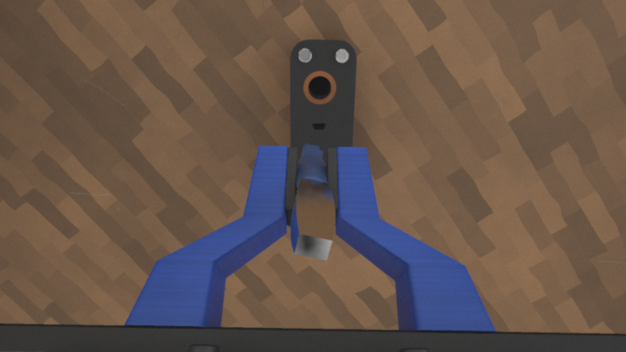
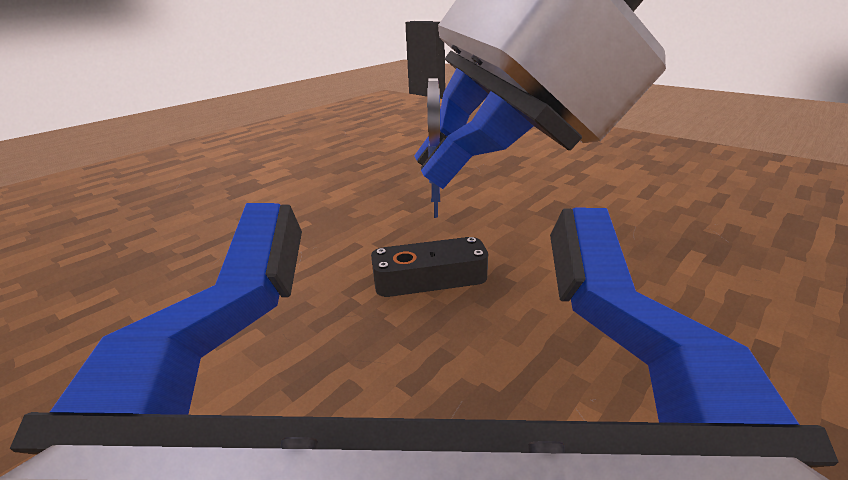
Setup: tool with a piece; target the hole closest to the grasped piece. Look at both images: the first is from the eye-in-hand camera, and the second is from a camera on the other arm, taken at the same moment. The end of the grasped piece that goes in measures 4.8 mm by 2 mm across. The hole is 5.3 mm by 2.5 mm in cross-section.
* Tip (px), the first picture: x=311, y=147
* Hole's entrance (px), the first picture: x=319, y=126
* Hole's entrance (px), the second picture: x=432, y=254
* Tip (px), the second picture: x=436, y=215
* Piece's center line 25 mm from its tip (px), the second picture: x=435, y=168
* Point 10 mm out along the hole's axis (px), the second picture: x=431, y=237
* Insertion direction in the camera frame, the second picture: [0.04, 0.86, 0.50]
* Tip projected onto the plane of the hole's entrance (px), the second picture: x=437, y=256
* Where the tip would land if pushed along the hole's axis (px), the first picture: x=311, y=131
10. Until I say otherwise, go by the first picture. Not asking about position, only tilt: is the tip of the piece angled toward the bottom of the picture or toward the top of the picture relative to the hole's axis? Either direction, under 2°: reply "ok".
ok
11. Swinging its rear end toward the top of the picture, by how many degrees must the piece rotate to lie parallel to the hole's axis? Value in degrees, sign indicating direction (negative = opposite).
0
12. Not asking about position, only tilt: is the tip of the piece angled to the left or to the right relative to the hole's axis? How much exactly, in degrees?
Left, 1°
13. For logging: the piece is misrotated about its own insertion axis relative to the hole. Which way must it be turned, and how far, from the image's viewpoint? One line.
counterclockwise 12 degrees
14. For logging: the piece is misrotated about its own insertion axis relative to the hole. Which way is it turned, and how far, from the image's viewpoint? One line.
clockwise 12 degrees
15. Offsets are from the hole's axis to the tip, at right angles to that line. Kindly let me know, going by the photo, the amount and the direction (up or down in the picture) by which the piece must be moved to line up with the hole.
Up, 2 mm
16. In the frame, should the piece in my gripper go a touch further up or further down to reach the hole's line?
up
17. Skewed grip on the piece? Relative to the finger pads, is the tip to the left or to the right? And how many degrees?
Left, 1°
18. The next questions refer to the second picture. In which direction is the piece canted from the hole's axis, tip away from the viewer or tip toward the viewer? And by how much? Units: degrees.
Toward, 1°
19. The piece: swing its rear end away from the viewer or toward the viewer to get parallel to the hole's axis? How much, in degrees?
Toward, 1°
